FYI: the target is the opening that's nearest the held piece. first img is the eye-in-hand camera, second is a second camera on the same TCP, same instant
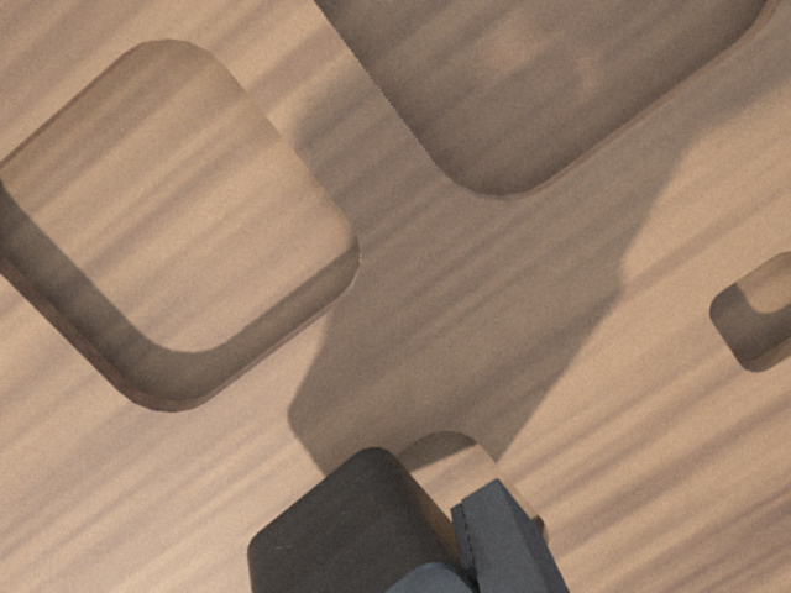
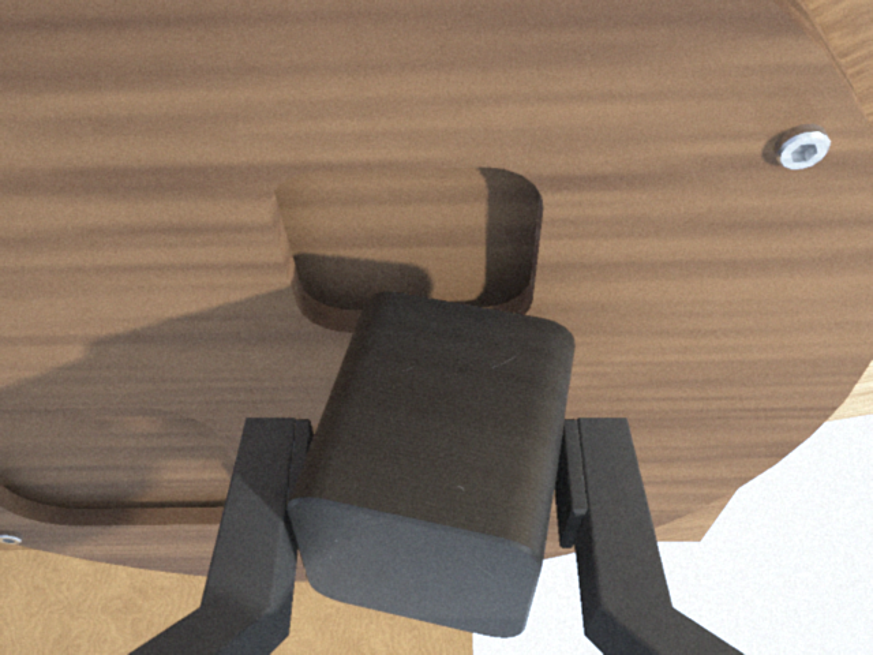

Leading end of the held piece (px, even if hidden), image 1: (358, 546)
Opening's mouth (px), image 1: (433, 534)
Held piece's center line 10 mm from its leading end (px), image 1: (371, 580)
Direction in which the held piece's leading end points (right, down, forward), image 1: [-0.26, -0.26, 0.93]
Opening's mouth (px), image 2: (410, 261)
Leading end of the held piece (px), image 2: (465, 369)
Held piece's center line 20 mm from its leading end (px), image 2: (437, 477)
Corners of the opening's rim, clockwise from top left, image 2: (256, 172), (548, 165), (529, 329), (305, 333)
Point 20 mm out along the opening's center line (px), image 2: (408, 373)
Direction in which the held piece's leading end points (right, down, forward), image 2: [0.22, -0.75, 0.63]
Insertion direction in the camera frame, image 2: [0.00, -0.83, 0.56]
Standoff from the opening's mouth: 11 mm
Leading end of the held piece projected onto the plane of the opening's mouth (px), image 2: (464, 312)
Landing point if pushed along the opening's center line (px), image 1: (359, 510)

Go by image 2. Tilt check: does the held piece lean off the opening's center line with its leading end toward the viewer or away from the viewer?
Away

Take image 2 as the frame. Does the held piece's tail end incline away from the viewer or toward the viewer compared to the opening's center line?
Toward

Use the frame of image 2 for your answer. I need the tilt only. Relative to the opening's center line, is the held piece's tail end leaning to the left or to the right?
Left

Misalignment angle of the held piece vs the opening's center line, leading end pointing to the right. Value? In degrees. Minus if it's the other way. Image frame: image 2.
12.9

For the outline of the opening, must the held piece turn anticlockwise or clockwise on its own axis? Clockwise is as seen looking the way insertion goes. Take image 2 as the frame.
Anticlockwise

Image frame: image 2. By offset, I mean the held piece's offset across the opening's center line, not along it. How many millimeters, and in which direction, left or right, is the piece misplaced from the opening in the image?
9 mm, right

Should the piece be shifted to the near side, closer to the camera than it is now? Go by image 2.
Yes

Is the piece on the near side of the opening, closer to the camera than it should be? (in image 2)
No
